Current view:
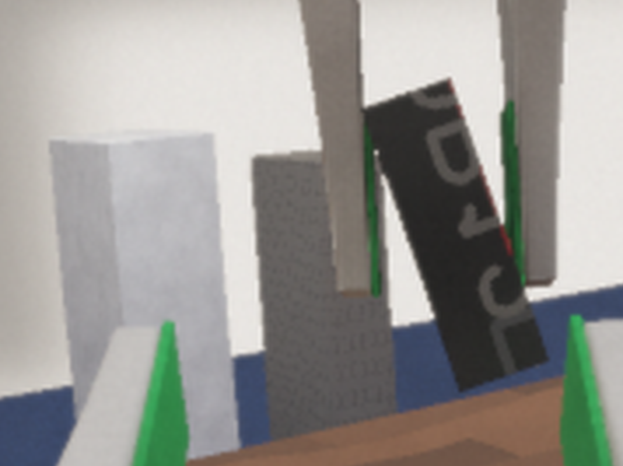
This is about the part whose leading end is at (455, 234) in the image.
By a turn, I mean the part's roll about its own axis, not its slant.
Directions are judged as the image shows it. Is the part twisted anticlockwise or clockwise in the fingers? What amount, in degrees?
16 degrees anticlockwise

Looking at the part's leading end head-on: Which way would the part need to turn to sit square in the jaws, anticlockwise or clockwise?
clockwise
